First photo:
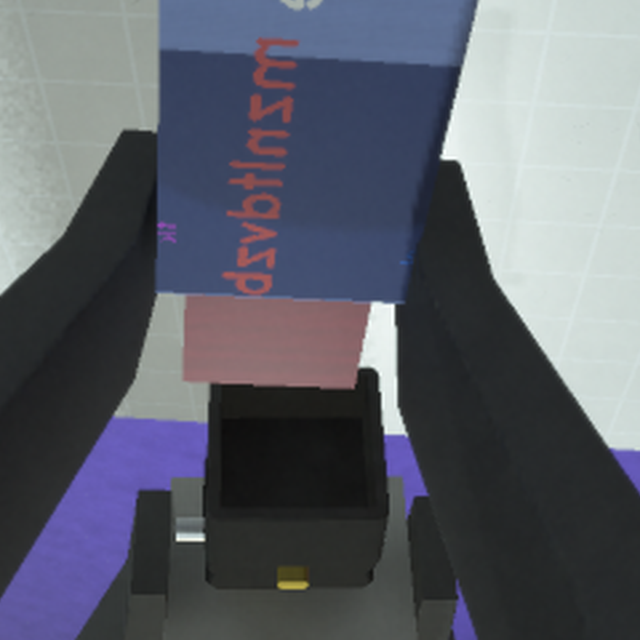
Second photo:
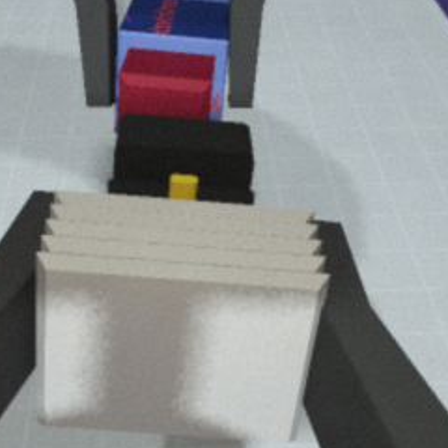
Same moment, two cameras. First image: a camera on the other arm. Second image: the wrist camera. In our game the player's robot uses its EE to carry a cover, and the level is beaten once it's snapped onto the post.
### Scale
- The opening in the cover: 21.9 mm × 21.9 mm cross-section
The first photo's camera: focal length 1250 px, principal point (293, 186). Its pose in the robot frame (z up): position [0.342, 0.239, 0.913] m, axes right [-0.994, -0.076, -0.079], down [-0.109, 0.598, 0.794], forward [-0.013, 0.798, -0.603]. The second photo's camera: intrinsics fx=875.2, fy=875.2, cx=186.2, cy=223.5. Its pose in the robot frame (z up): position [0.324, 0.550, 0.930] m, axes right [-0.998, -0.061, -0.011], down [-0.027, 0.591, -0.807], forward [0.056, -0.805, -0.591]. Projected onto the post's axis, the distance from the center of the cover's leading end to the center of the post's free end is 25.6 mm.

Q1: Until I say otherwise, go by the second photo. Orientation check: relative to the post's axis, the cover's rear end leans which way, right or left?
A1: right
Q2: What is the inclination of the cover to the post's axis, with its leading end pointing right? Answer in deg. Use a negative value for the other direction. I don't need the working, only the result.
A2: -3.3
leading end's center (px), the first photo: (296, 438)
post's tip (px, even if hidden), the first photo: (267, 326)
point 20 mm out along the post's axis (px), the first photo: (257, 413)
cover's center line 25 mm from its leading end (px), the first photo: (291, 522)
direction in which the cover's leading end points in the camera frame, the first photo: [0.03, -0.68, -0.73]
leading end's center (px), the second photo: (180, 175)
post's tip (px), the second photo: (162, 124)
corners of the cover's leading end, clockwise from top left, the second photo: (120, 111), (251, 122), (236, 234), (114, 224)
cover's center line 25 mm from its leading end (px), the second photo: (178, 241)
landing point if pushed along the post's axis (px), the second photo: (188, 125)
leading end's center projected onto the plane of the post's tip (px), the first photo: (313, 330)
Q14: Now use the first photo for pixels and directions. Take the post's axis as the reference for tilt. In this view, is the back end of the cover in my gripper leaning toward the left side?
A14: No
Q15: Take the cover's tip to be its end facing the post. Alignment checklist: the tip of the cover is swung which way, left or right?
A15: left
